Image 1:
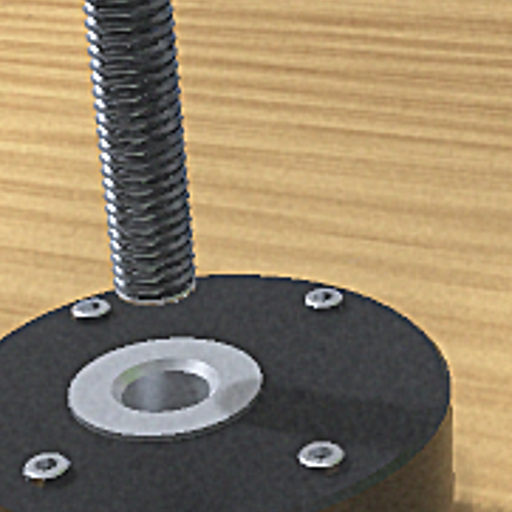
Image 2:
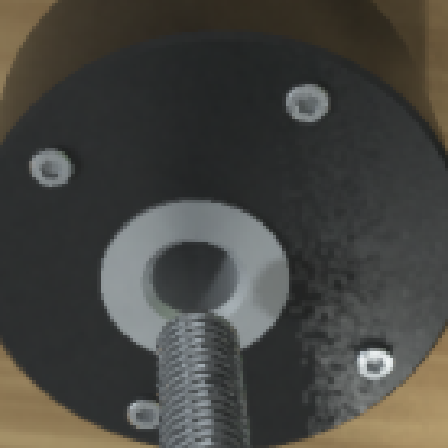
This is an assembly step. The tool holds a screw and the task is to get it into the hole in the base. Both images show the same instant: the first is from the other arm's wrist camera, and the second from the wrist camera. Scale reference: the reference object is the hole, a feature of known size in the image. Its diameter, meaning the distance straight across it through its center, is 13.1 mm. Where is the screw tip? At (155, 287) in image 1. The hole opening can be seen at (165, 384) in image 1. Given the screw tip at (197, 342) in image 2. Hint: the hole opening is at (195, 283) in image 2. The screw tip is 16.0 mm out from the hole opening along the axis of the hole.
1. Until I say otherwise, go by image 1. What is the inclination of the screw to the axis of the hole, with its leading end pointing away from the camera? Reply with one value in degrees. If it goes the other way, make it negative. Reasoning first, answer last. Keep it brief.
If it were straight, the screw would be seen about 64° from end-on
It's seen about 61° from end-on
Its tail end leans 64 - 61 = 3° towards the camera, so its leading end points away from the camera
Answer: 3
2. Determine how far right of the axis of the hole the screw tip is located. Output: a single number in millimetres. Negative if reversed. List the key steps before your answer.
Leading end at (155, 287), hole at (165, 384)
Gap along the axis ≈ 16.0 mm
Pushed straight in, it lands at (166, 384)
Its miss has a component of 1.4 px right
Scale that way ≈ 6.85 px/mm
Offset = 1.4 / 6.85 = 0.2 mm
Answer: 0.2
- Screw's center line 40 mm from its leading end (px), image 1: (129, 19)
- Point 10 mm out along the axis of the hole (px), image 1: (158, 324)
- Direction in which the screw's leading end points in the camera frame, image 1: [0.03, 0.86, 0.50]
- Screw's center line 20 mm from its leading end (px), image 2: (204, 434)
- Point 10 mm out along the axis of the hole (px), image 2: (196, 319)
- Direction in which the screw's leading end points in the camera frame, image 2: [0.00, -0.69, 0.73]
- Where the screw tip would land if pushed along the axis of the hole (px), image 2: (196, 282)
